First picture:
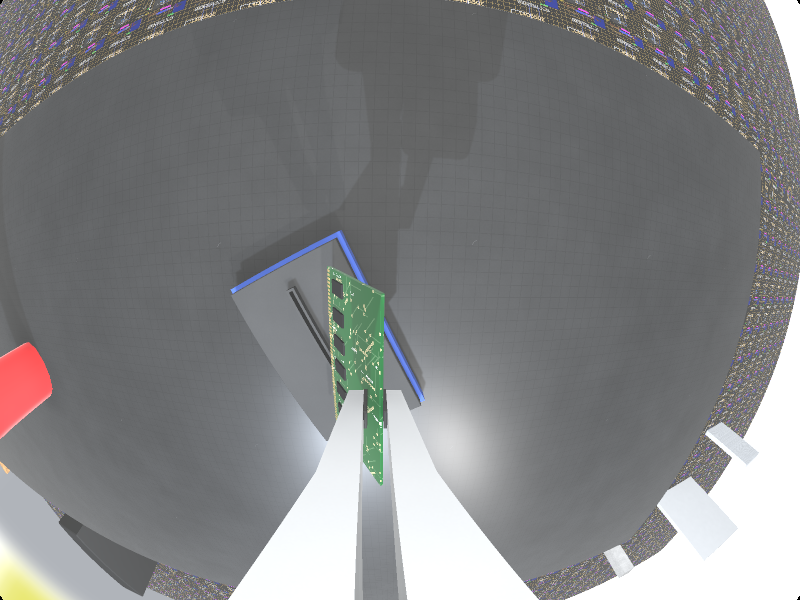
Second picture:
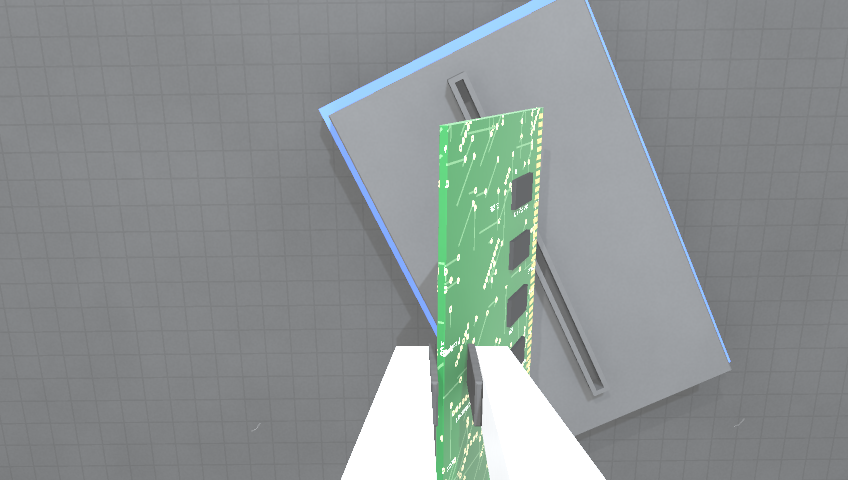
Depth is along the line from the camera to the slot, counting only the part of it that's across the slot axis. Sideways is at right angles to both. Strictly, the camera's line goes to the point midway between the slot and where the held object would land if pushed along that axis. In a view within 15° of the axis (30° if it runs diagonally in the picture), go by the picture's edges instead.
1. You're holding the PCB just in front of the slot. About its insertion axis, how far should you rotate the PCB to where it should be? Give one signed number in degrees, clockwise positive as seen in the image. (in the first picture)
-26°
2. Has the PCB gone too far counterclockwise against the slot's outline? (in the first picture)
No
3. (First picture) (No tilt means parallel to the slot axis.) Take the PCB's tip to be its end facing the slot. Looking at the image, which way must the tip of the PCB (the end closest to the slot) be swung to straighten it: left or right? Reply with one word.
right
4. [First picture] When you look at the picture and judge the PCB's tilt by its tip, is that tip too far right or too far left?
The tip is too far left.
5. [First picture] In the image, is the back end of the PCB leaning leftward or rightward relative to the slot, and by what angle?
Rightward, 25°
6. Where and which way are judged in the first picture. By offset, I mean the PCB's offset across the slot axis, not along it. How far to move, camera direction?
11 mm away from the camera.
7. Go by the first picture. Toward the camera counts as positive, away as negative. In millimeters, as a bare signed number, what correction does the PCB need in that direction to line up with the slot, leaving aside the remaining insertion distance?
-11
